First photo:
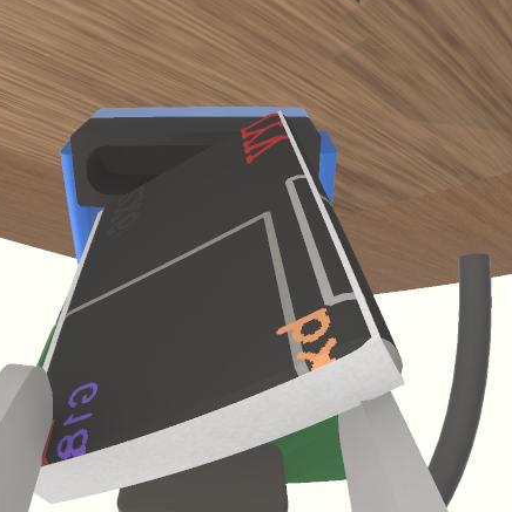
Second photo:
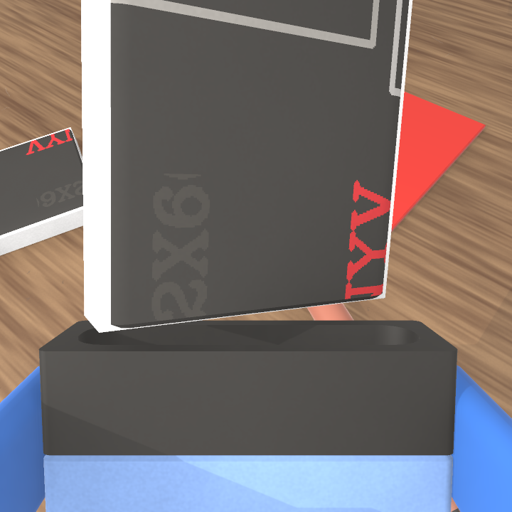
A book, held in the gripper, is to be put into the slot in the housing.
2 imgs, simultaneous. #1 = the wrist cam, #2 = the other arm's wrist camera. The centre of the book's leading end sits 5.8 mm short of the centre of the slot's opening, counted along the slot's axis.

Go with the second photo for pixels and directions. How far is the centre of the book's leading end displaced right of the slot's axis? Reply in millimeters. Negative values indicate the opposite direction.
0.8

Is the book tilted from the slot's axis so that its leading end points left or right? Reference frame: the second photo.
Left

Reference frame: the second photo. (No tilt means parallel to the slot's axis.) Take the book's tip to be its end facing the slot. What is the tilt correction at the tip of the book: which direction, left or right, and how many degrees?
Right, 3°

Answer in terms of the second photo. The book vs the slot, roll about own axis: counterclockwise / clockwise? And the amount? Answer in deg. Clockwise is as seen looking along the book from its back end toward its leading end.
30° counterclockwise

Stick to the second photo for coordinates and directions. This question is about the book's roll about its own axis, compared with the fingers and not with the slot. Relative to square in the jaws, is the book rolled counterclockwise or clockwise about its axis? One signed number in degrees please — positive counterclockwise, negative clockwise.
30

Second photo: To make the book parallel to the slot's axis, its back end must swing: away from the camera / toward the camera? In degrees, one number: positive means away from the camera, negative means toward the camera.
4

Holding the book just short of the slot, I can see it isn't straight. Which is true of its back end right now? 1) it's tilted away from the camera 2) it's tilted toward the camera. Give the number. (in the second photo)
2
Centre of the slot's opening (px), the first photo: [194, 170]
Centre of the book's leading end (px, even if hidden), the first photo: [195, 176]
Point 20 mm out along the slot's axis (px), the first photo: [189, 195]
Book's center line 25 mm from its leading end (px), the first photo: [193, 218]
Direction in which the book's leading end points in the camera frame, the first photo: [-0.05, -0.41, 0.91]
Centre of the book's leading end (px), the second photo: [252, 305]
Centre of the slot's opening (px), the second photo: [248, 334]
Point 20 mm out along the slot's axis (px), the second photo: [248, 235]
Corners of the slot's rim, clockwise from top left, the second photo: [67, 344], [92, 324], [405, 324], [429, 344]
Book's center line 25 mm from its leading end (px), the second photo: [258, 180]
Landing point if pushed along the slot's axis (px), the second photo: [252, 333]
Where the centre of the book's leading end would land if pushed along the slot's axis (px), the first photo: [196, 169]

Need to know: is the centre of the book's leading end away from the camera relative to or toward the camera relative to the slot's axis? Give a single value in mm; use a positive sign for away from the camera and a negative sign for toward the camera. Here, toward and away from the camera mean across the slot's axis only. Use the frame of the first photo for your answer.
-0.4
